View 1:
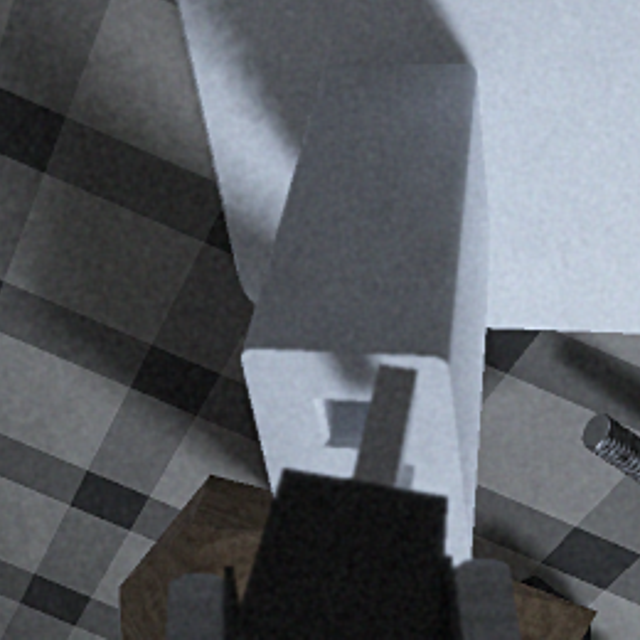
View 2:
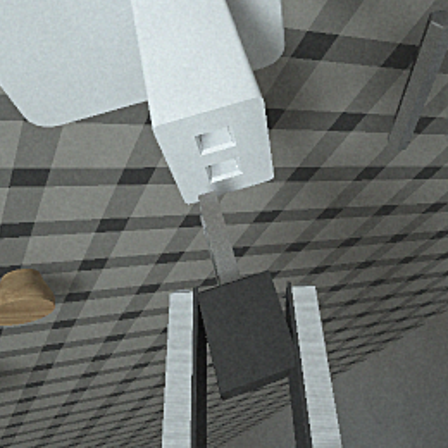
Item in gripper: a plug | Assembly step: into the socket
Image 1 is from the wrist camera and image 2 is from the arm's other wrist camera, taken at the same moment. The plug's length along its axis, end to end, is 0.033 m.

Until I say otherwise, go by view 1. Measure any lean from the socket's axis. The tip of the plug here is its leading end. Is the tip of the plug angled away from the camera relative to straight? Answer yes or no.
yes
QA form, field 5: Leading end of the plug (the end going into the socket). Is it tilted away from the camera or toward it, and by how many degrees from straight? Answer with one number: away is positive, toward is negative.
6°
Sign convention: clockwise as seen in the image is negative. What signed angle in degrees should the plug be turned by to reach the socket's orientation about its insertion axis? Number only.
6
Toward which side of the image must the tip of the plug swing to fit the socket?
Left
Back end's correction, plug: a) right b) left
a
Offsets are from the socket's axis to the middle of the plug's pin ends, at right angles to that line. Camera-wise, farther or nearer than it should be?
Nearer
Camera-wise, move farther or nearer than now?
Farther
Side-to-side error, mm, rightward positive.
3.0 mm
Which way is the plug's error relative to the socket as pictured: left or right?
Right
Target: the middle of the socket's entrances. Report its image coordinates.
[360, 463]
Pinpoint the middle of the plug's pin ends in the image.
[396, 429]
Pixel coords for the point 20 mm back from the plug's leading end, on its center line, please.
[358, 614]
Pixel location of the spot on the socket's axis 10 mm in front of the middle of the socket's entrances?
[346, 552]
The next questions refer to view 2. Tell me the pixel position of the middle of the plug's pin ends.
[207, 206]
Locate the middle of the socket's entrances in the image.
[220, 156]
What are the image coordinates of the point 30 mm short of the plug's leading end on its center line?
[252, 368]
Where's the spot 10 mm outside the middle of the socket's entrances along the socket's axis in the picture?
[232, 201]
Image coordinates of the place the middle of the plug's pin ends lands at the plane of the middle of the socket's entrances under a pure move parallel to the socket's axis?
[203, 188]
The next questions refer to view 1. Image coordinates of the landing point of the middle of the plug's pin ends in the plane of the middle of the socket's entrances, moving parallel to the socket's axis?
[401, 393]
